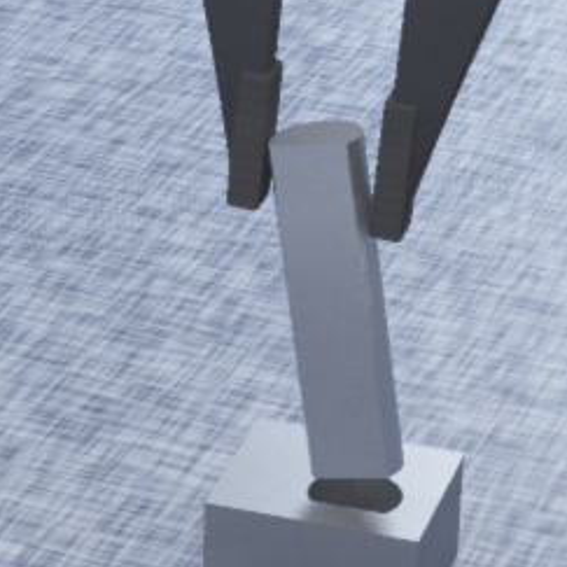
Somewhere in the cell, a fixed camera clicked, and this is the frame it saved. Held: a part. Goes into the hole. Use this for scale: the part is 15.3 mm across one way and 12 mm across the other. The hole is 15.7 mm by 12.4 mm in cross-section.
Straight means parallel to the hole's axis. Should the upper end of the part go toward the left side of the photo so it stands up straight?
No

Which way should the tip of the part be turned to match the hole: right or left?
Left

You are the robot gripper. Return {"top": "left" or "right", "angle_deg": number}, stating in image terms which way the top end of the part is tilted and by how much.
{"top": "left", "angle_deg": 9.2}

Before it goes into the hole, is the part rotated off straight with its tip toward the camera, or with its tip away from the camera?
It's rotated with its tip toward the camera.

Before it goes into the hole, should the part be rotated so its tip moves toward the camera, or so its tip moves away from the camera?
It should be rotated so its tip moves away from the camera.

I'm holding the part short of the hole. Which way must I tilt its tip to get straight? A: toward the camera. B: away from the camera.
B
